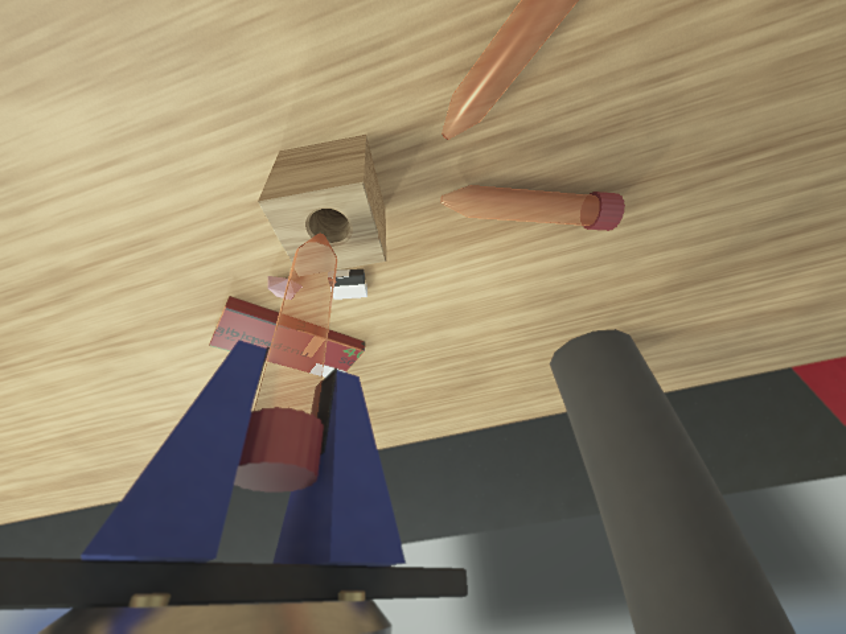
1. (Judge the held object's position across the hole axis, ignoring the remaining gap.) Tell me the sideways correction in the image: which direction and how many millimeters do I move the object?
Right, 3 mm

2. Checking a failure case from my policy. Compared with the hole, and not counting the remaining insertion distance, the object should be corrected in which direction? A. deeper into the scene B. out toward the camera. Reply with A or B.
B
